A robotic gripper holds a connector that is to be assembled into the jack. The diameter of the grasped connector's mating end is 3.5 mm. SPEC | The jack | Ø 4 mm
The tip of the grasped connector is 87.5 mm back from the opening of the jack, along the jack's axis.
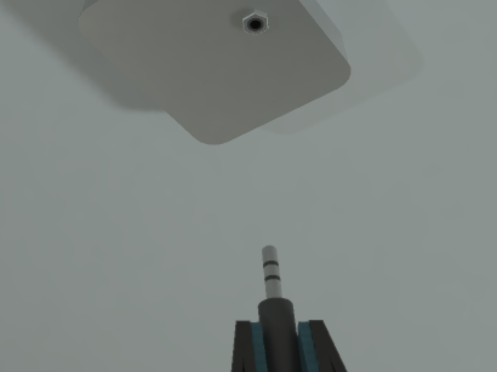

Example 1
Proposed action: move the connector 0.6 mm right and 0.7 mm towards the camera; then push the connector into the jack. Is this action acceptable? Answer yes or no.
No. That move goes the wrong way. Swing the connector's rear end 2° left, pivoting on its tip. Move the connector 0.6 mm right and 0.7 mm away from the camera. Then push it straight in.

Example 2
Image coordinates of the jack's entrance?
(255, 24)

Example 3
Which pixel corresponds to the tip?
(269, 248)

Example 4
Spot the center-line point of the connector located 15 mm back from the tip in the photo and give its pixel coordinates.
(275, 310)

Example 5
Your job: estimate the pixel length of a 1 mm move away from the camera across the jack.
2.3

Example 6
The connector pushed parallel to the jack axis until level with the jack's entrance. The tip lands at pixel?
(253, 23)

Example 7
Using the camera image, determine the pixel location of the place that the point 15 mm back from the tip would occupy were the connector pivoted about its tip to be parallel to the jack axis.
(273, 310)

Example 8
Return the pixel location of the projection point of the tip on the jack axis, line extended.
(271, 249)
